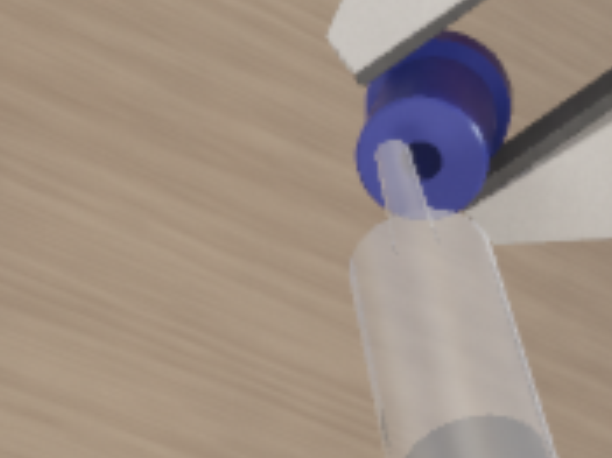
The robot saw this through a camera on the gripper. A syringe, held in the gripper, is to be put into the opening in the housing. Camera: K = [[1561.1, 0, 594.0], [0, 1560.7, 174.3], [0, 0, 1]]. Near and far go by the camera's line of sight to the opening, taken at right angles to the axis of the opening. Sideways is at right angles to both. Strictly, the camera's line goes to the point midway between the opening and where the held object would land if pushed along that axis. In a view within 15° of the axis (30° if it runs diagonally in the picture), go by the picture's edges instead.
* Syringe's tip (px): [392, 153]
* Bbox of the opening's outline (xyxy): [399, 141, 442, 180]
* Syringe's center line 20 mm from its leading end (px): [425, 281]
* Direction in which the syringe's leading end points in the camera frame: [-0.25, -0.60, 0.76]
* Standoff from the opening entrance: 0.0081 m
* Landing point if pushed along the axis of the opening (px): [402, 127]
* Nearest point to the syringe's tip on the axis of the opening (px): [412, 188]
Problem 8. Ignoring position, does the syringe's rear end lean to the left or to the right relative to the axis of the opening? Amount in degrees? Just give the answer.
20° right
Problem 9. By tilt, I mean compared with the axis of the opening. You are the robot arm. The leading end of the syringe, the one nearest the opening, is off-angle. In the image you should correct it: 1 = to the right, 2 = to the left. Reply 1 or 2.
1
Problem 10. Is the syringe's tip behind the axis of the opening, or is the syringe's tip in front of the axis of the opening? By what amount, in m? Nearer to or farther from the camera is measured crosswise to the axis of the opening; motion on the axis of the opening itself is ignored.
0.0028 m in front
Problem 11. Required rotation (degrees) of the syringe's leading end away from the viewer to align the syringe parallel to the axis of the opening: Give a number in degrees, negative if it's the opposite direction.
+11
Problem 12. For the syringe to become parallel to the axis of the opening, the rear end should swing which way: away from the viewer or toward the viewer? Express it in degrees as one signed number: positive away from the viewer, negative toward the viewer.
-11
